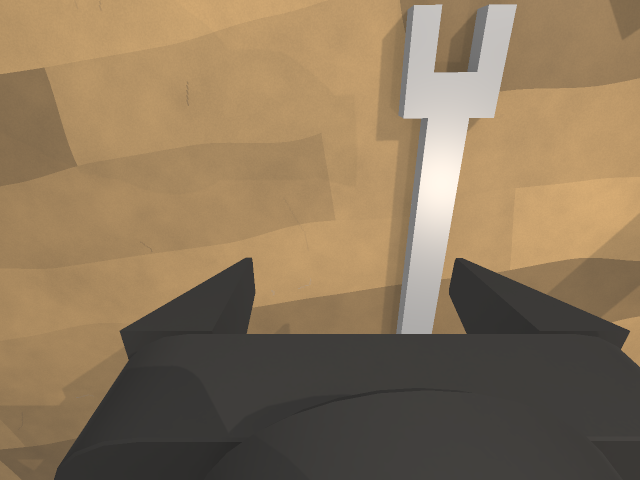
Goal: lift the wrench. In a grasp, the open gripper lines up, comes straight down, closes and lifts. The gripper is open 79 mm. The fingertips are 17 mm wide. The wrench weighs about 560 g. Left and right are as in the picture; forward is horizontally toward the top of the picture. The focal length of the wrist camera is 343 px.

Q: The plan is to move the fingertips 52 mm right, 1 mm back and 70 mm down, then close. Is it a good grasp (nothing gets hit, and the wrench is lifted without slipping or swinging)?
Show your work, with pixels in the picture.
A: Open fingertips: [363, 213] and [498, 214]
Their height above the table: 7 mm
Way in: clear.
The fingers overlap it by 5 mm from their tips.
Width at the pads: 20 mm
Once gripped, the pads press on it head-on.
Weight: about 560 g
Center of mass: [428, 231], 11 mm horizontally from the middle of where it's gripped
The pads can hold that.
Answer: Yes

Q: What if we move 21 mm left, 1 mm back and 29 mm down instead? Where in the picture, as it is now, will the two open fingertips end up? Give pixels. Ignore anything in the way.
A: [219, 245] and [386, 245]

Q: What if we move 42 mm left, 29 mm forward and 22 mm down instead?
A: [155, 187] and [343, 188]

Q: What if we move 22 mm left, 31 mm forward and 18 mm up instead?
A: [164, 221] and [417, 222]

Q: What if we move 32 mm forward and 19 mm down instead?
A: [255, 182] and [448, 183]

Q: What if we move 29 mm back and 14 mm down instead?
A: [264, 311] and [430, 311]

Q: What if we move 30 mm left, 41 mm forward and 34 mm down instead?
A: [189, 153] and [370, 153]

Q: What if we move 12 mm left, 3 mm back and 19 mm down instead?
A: [234, 259] and [409, 259]
